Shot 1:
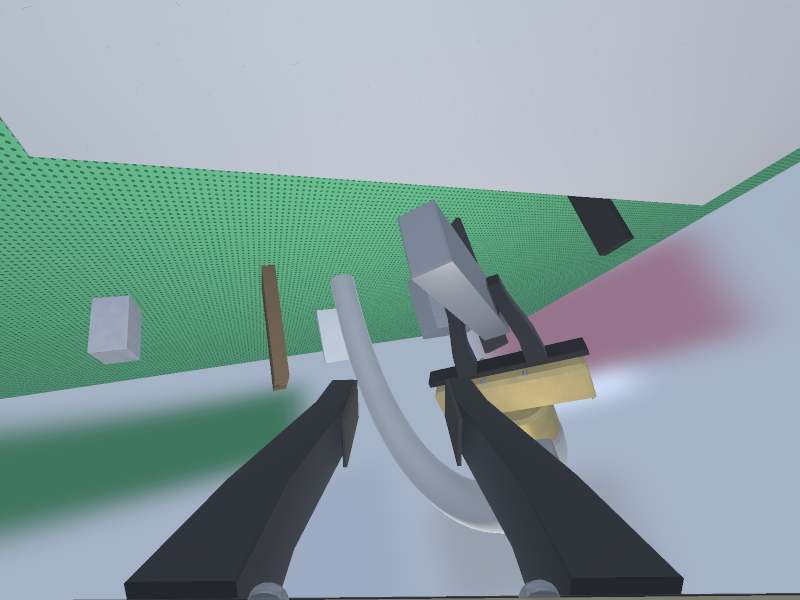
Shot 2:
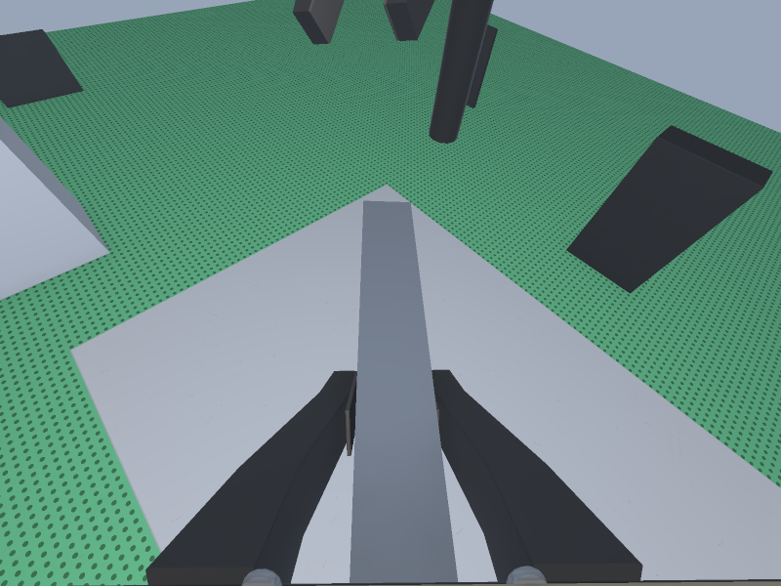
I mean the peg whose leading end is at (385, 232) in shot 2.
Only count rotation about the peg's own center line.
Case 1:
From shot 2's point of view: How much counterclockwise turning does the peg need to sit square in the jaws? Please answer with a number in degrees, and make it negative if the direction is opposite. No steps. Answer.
3.9
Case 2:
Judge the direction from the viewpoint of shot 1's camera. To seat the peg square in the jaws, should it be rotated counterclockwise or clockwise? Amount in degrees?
clockwise, 3.9°
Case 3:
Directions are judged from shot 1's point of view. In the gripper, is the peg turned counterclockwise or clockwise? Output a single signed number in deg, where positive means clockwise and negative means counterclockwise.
-3.9
